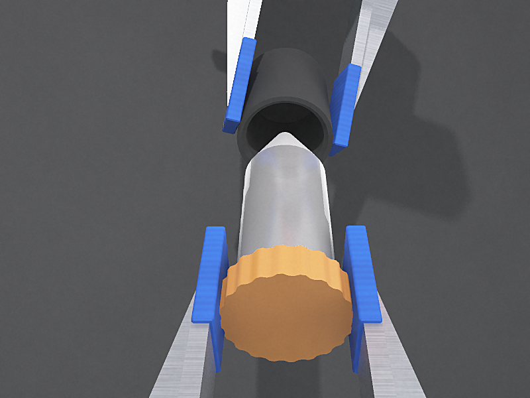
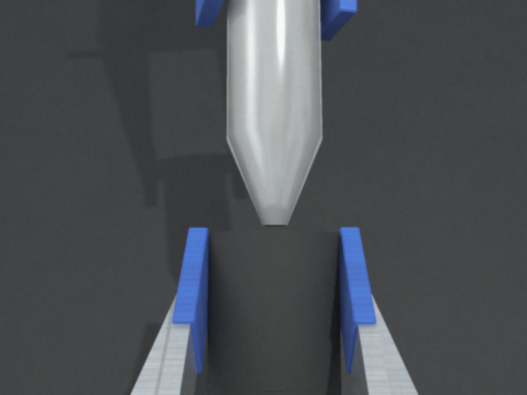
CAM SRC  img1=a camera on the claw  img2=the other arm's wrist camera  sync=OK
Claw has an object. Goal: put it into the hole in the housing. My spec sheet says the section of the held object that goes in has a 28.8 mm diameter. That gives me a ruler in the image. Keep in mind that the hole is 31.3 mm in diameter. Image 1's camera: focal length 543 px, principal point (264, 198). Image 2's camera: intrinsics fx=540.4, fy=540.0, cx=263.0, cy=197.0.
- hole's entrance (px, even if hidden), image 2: (273, 234)
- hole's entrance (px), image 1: (284, 139)
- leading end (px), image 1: (284, 140)
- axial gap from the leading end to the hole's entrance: 2.5 mm
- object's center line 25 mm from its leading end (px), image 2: (274, 142)
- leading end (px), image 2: (274, 225)
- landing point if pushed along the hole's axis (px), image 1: (284, 136)
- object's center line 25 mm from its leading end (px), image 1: (285, 177)
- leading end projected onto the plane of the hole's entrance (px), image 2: (274, 233)
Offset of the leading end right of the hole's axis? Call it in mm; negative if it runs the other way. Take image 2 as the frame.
0.4
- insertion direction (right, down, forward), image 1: [0.03, -0.62, 0.78]
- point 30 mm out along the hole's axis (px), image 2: (273, 135)
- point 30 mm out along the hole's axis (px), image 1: (284, 184)
